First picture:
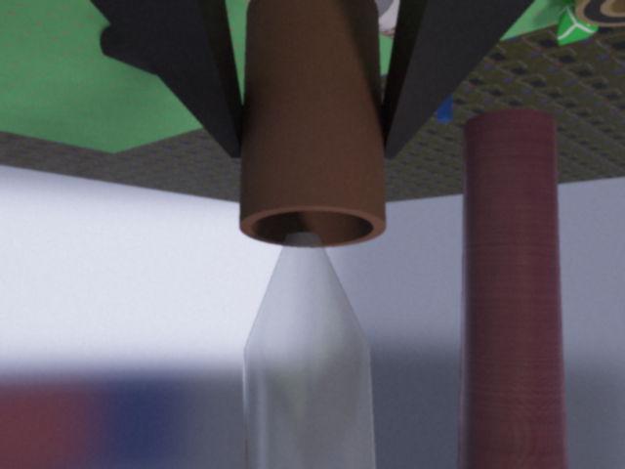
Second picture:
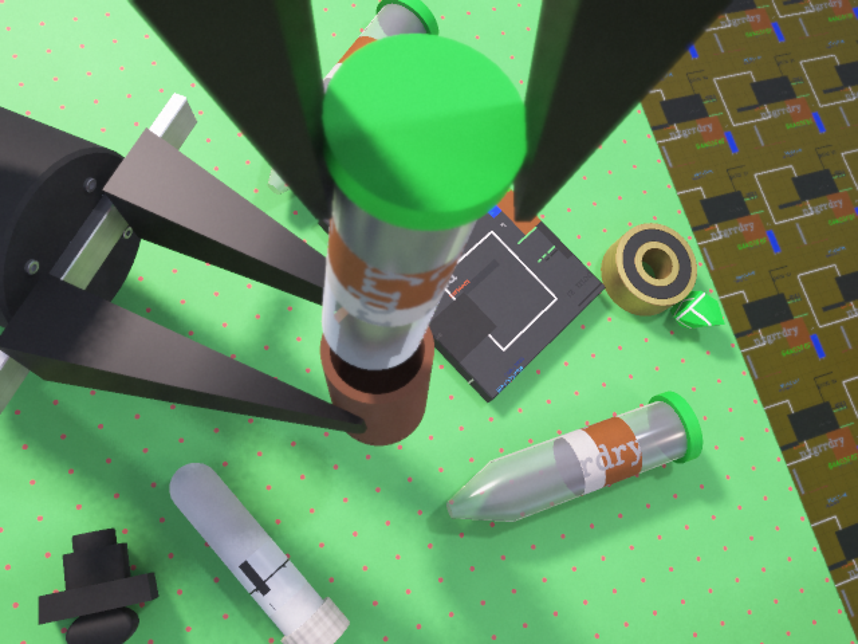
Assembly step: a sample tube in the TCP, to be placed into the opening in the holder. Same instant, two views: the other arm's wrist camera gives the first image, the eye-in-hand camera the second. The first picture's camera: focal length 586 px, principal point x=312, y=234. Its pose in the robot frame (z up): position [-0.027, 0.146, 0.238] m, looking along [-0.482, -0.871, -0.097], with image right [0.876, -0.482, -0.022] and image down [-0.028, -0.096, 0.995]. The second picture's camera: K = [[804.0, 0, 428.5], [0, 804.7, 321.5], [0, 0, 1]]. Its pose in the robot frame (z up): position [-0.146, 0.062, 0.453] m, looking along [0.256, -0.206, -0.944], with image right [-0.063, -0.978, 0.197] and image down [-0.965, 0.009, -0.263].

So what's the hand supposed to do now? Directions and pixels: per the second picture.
Tilt the sample tube's rear end 6 deg left, pivoting on its tip. Move the sample tube 3 mm right and 1 mm to the far side. Then push it straight in.
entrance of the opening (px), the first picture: x=312, y=229
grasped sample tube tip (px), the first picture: x=302, y=234
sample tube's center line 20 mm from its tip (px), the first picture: x=305, y=324
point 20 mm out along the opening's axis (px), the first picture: x=312, y=316
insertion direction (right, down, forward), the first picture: [0.00, -0.96, 0.27]
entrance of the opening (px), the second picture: x=377, y=348
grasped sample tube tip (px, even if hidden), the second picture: x=366, y=349
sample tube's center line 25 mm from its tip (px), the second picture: x=373, y=319
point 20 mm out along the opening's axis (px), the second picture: x=376, y=324
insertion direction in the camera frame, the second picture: [-0.04, 0.36, 0.93]
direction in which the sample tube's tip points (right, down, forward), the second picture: [-0.16, 0.34, 0.93]
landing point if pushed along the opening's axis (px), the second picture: x=366, y=351
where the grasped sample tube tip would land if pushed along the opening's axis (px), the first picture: x=302, y=226
